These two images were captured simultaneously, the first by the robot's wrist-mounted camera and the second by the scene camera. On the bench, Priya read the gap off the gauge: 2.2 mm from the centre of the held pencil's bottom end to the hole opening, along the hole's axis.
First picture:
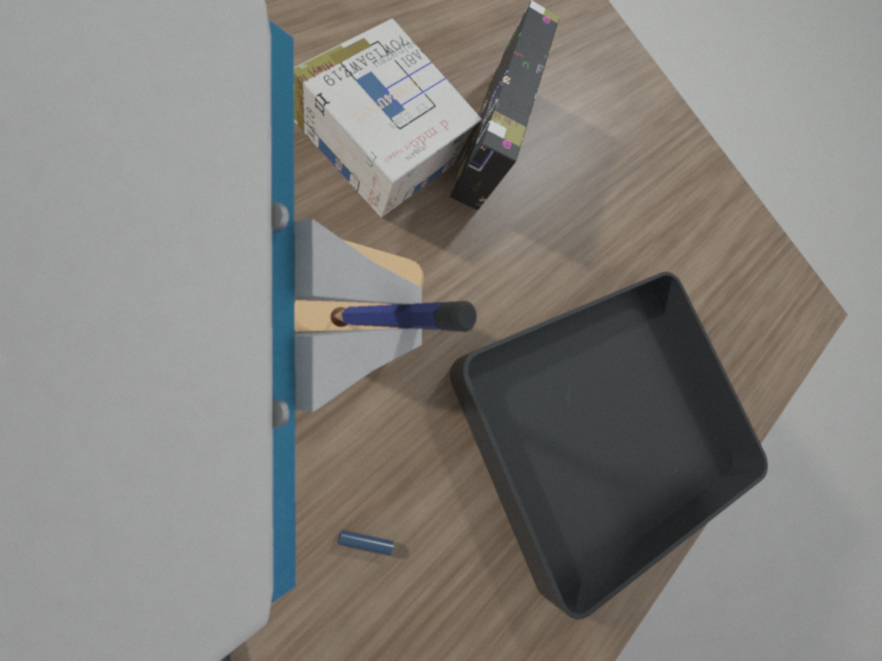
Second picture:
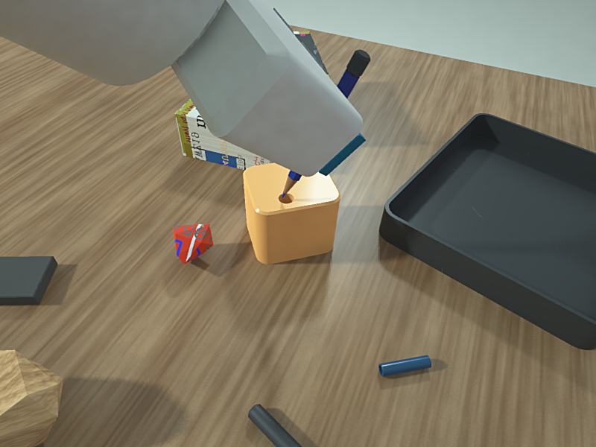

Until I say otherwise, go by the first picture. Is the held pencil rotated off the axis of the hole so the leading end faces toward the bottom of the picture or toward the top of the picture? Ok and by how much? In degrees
Up, 12 degrees
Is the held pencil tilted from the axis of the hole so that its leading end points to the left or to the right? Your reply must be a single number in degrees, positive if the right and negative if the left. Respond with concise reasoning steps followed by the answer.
Leading end at [334, 315]
50 mm back along its center line: [387, 316]
If it were straight, that would be at [342, 278]
The difference has a component of 48.1 px to the right
At about 3.12 px/mm, that's 48.1 / 3.12 = 15.4 mm
Its back end leans asin(15.4 / 50) = 18° that way, so its leading end points to the left
Final answer: -18
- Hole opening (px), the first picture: [341, 316]
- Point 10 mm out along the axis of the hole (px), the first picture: [342, 311]
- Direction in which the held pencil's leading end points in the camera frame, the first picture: [-0.56, -0.02, 0.83]
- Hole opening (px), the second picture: [286, 198]
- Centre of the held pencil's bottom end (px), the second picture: [282, 197]
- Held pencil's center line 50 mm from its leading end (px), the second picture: [320, 130]
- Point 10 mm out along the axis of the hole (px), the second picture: [286, 185]
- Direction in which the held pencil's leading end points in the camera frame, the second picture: [-0.40, 0.60, 0.69]
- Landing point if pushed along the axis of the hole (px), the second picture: [282, 199]
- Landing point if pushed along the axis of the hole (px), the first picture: [334, 317]
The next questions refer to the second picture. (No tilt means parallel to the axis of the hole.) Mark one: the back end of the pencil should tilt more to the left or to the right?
left
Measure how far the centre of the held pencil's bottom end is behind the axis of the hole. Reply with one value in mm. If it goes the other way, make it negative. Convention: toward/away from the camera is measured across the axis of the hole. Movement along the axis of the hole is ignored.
-1.5
